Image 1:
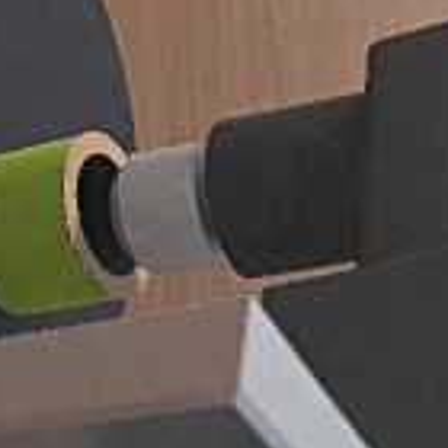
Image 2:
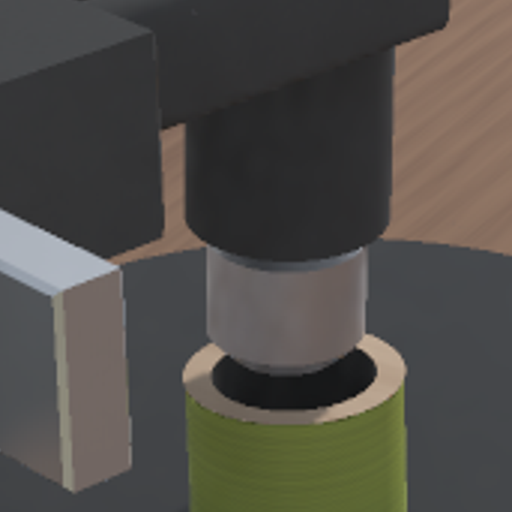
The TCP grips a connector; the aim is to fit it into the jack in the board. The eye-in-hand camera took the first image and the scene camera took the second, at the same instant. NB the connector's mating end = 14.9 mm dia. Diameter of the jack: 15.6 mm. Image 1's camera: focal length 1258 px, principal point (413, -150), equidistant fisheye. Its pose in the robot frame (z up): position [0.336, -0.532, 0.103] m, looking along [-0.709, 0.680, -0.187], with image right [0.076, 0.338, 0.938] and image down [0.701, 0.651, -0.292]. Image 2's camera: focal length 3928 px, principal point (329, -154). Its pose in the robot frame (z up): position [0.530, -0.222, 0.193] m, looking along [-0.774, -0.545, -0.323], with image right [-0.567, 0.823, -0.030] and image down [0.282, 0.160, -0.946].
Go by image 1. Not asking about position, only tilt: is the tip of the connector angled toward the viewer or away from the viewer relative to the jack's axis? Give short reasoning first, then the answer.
If it were straight, the connector would be seen about 62° from end-on
It's seen about 65° from end-on
Its back end leans 65 - 62 = 3° away from the viewer, so its tip points toward the viewer
Answer: Toward
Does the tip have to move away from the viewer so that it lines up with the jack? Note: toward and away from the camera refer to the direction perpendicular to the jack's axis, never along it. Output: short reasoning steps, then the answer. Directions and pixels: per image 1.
Image 1: tip at (130, 216), jack at (109, 214)
Image 2: tip at (285, 347), jack at (294, 373)
Let g be the gap along the axis, d the offset away from image 1's camera, and s the offset downward in image 1
s ≈ 0.7 mm
In image 1 it looks 2.3 mm out along the axis: 0.88 g + 0.48 d = 2.3
In image 2 it looks -0.7 mm across the axis (right is positive): 1.0 d - 0.05 s = -0.7
Solving: g = 3.0 mm, d = -0.7 mm
Answer: Yes
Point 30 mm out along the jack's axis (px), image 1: (337, 162)
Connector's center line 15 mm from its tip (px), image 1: (245, 197)
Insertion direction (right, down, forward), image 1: [-0.94, 0.29, 0.19]
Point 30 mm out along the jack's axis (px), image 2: (283, 74)
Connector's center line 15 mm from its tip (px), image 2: (287, 203)
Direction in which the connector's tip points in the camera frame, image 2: [-0.02, 0.93, 0.37]
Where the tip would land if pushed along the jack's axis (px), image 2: (286, 377)
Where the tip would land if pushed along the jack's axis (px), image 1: (108, 221)
